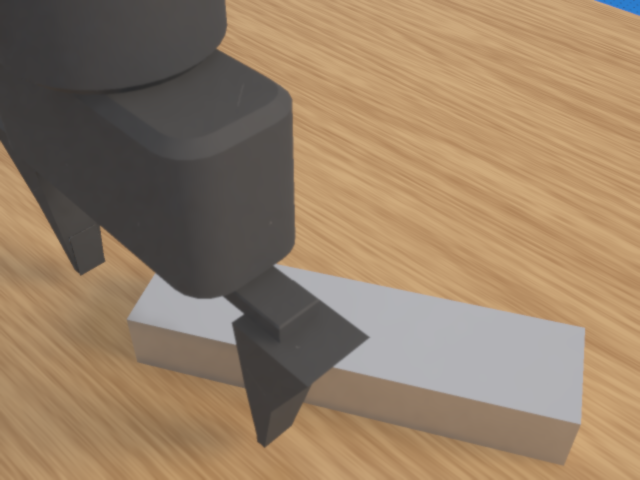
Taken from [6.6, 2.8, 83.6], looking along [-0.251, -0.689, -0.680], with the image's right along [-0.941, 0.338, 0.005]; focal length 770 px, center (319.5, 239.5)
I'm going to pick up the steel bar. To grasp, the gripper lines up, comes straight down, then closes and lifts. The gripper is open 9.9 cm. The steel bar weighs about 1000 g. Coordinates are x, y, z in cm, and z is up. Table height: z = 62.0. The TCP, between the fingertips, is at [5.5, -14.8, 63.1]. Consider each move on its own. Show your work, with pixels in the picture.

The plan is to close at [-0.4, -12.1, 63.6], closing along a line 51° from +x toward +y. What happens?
Open fingertips: [314, 472] and [401, 249]
Their height above the table: 1.6 cm
Way in: clear.
The fingers overlap it by 0.7 cm from their tips.
Width at the pads: 3.8 cm
Once gripped, the pads press on it head-on.
Weight: about 1000 g
Center of mass: [353, 345], 0.4 cm horizontally from the middle of where it's gripped
The pads can hold that.
Answer: It's held firmly, and lifts cleanly.

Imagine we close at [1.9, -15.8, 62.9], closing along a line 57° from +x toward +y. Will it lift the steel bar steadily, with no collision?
Open fingertips: [221, 409] and [298, 212]
Their height above the table: 0.9 cm
Way in: clear.
The fingers overlap it by 1.4 cm from their tips.
Width at the pads: 4.0 cm
Once gripped, the pads press on it about 10° from head-on.
Weight: about 1000 g
Center of mass: [353, 345], 3.6 cm horizontally from the middle of where it's gripped
That's more twist than the pads can resist.
Answer: No.
